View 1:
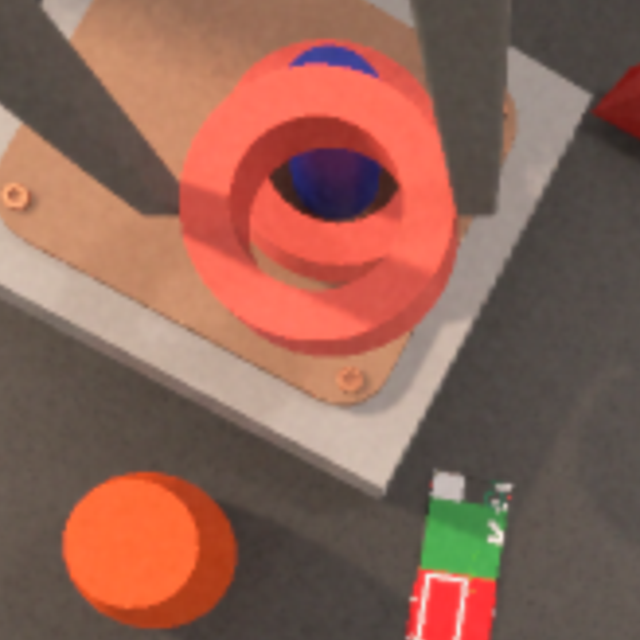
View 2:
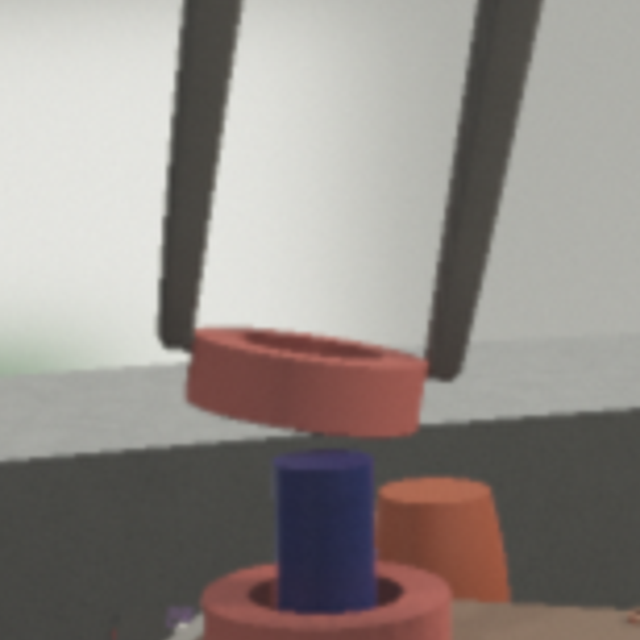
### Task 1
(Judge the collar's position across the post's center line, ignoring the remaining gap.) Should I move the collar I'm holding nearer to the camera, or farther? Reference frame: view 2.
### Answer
I should move it nearer.
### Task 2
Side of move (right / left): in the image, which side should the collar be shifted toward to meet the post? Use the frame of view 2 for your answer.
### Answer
Right
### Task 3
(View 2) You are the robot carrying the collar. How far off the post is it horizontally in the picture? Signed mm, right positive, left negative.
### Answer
-3.3 mm
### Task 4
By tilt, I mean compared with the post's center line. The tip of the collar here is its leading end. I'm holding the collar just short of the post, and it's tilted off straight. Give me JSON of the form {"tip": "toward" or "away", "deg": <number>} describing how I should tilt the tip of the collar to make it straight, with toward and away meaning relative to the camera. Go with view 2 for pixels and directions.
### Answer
{"tip": "away", "deg": 2}
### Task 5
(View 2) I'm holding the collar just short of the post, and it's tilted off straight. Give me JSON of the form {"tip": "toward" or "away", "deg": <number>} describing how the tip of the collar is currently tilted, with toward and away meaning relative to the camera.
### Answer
{"tip": "toward", "deg": 2}
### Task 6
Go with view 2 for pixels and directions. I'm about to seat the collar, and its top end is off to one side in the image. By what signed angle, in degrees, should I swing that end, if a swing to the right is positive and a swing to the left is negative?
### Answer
-9°
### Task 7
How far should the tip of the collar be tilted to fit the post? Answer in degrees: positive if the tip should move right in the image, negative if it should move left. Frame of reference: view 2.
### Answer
+9°
